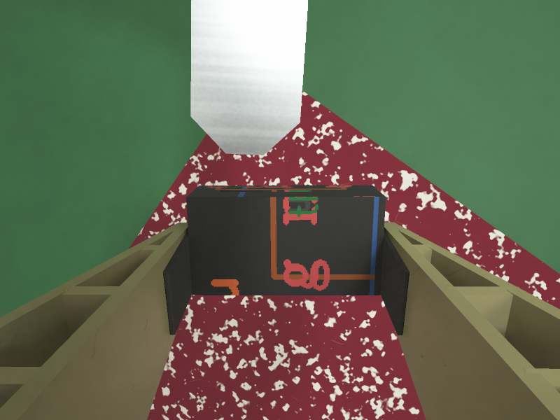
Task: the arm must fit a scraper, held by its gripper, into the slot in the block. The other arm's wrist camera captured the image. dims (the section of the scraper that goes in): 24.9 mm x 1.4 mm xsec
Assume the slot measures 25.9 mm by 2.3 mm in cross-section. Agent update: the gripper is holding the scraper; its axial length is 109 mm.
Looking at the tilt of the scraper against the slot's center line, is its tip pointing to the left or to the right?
left
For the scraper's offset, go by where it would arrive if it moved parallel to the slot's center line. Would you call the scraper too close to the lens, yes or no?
Yes
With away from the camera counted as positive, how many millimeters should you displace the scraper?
16.4 mm
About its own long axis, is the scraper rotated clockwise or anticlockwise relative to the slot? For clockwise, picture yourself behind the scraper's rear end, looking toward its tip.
anticlockwise
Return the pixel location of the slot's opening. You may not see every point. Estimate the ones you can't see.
[265, 191]
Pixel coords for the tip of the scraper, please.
[244, 154]
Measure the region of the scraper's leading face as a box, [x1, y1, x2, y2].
[225, 153, 263, 155]
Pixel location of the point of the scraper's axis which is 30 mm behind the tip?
[249, 16]
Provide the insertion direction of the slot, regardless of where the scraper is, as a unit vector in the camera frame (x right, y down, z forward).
[0.01, 0.97, 0.24]
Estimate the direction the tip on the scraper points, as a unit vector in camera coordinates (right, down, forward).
[-0.06, 0.97, 0.24]
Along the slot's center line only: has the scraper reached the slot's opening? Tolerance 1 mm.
no
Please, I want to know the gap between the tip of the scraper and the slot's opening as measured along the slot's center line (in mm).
12.1 mm
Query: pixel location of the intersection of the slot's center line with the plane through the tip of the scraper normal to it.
[264, 147]
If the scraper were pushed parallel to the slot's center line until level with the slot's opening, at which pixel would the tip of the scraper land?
[246, 204]
